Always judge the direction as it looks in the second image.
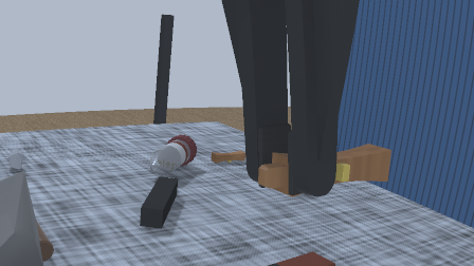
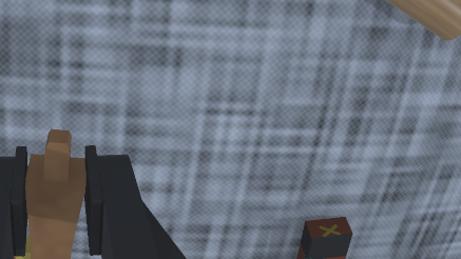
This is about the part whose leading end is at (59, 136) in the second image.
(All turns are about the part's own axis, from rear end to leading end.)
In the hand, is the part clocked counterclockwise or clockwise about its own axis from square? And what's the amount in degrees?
clockwise, 5°
